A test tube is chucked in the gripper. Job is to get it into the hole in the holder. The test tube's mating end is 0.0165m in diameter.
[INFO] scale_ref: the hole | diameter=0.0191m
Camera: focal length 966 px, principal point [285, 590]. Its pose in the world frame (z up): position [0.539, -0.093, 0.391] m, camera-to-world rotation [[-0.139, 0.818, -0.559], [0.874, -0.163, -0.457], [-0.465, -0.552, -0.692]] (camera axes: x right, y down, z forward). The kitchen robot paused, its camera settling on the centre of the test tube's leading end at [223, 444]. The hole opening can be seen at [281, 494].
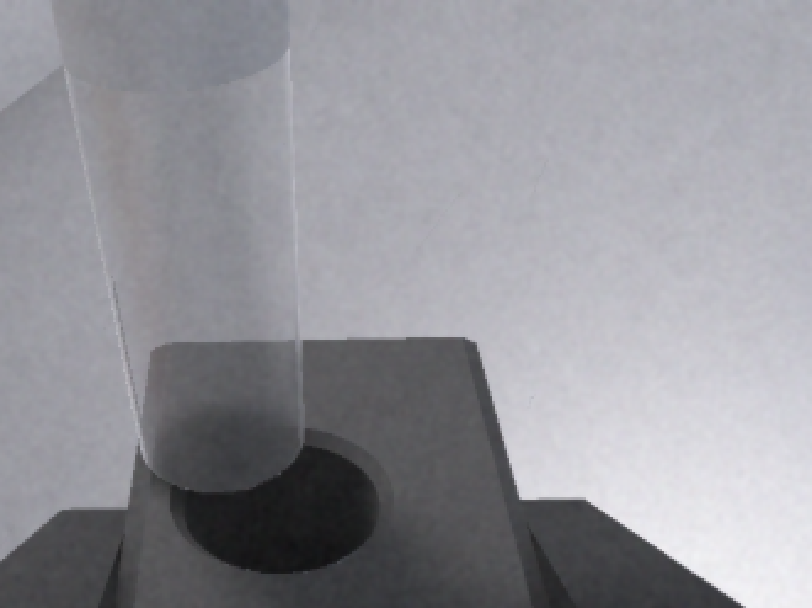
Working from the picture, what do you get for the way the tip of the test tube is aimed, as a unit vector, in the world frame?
[0.12, -0.41, -0.90]

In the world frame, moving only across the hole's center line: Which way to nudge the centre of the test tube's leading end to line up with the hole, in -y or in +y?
+y

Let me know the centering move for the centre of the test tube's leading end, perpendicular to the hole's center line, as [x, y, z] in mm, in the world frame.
[6.2, 6.6, -2.1]

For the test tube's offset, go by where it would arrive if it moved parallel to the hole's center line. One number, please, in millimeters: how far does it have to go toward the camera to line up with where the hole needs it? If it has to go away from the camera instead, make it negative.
+7.6 mm

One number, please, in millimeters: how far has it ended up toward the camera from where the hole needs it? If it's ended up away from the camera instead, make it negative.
-7.6 mm

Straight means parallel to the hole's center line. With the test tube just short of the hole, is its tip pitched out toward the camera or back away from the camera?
Back away from the camera

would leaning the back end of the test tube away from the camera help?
yes

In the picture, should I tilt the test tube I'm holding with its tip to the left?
Yes

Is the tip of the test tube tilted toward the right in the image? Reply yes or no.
yes
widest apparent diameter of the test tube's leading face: 146 px
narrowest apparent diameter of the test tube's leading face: 93 px
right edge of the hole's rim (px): [379, 489]
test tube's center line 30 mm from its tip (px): [187, 144]
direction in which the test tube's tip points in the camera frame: [0.04, 0.67, 0.74]

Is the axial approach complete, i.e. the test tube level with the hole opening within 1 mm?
yes
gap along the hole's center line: 0.5 mm
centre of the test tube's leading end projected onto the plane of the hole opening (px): [223, 448]
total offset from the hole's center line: 9.3 mm
